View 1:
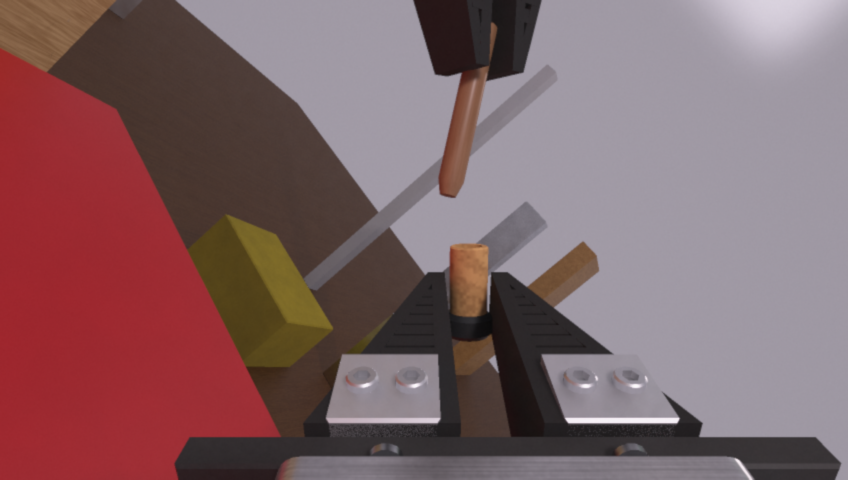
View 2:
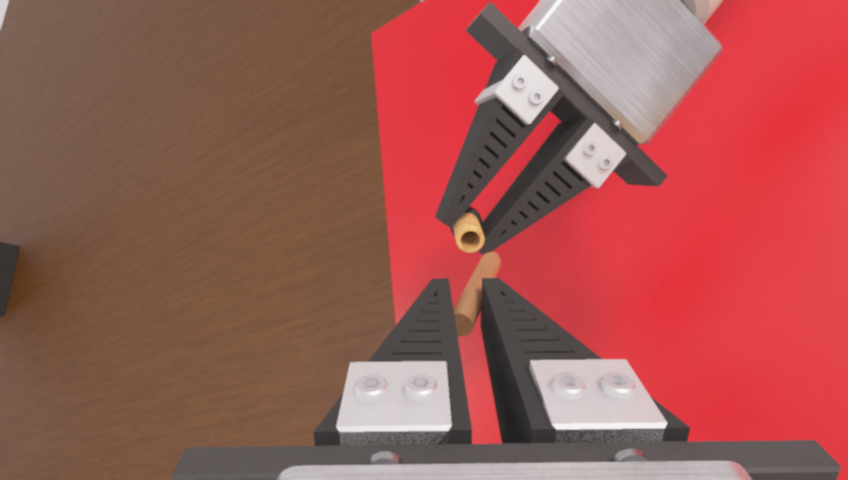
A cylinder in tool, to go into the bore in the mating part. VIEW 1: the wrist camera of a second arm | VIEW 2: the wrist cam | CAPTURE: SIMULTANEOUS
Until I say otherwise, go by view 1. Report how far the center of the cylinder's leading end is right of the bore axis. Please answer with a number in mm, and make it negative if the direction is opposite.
-5.5
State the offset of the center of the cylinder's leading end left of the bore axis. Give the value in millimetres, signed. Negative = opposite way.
+5.5
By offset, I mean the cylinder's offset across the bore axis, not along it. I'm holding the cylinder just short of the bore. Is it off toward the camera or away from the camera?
It's off toward the camera.
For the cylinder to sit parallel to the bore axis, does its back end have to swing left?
yes
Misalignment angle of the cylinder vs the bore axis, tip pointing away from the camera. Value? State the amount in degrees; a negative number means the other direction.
-14
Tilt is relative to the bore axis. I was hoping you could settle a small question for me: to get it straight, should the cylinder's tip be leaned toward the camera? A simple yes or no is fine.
No
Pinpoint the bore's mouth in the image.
(469, 245)
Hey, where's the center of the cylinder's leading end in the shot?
(447, 195)
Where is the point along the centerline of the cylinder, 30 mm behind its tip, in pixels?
(472, 82)
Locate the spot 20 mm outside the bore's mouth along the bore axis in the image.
(469, 168)
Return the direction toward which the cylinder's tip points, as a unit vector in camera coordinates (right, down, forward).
[-0.22, 0.97, -0.09]
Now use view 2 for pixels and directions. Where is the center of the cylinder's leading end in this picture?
(492, 257)
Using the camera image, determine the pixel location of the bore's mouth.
(470, 240)
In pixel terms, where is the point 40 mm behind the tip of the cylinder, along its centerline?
(464, 315)
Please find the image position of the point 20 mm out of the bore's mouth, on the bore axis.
(476, 261)
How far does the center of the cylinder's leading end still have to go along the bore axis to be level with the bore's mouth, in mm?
13.1 mm
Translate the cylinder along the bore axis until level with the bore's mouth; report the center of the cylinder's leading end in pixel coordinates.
(487, 244)
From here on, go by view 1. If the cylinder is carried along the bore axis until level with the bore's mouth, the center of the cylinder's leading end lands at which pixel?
(447, 247)
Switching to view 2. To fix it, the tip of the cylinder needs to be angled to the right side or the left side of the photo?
It needs to be angled to the left side.
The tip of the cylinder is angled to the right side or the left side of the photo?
It is angled to the right side.
